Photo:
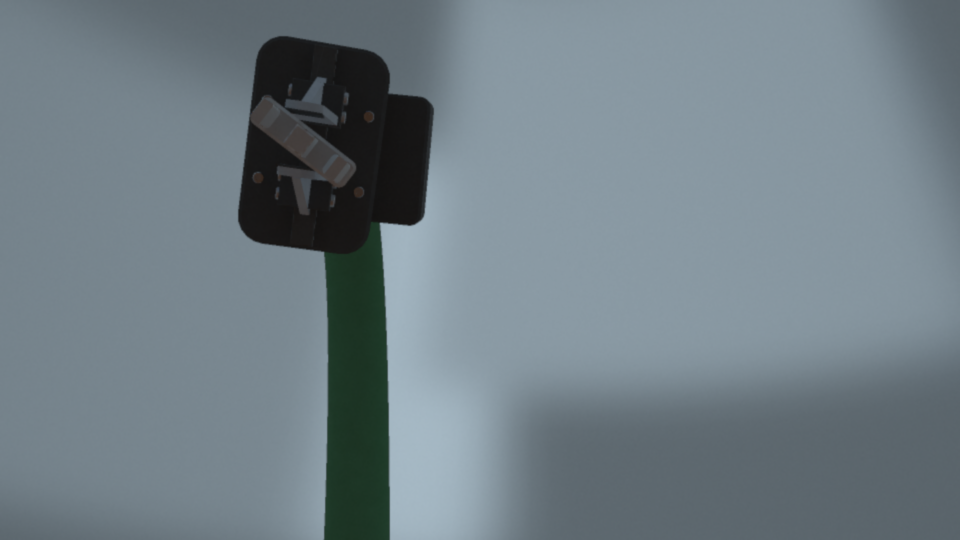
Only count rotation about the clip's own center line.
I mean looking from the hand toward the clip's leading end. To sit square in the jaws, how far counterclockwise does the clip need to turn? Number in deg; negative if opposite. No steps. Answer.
-29.8

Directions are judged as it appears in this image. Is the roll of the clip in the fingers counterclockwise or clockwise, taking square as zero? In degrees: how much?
clockwise, 29.8 degrees
